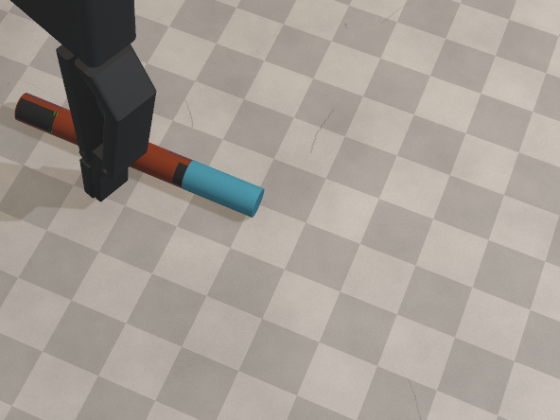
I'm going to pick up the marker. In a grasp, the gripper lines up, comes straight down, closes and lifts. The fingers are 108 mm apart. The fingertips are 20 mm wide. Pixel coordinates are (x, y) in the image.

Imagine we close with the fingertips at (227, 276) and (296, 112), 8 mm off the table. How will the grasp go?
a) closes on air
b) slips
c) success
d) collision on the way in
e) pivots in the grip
c
